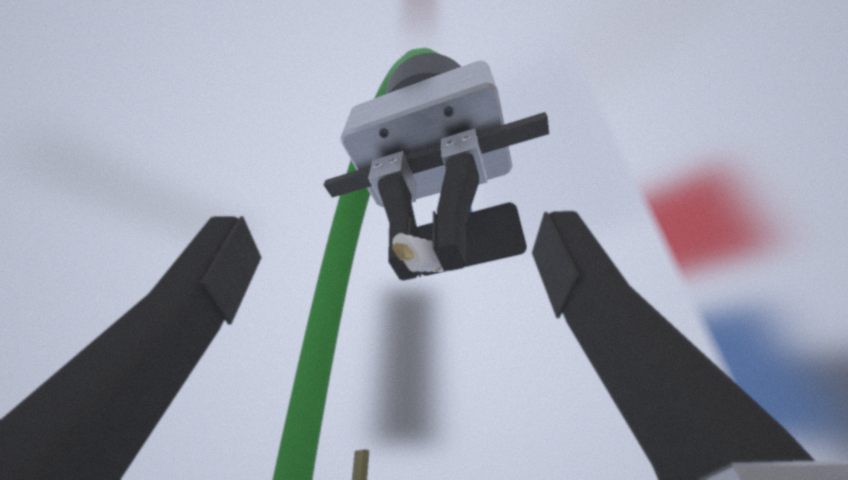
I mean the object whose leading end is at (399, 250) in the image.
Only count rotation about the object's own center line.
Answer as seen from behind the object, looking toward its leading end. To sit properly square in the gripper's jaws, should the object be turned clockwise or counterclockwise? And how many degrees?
Counterclockwise, 25 degrees
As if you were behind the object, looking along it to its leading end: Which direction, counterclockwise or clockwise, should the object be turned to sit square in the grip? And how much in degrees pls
Counterclockwise, 25 degrees
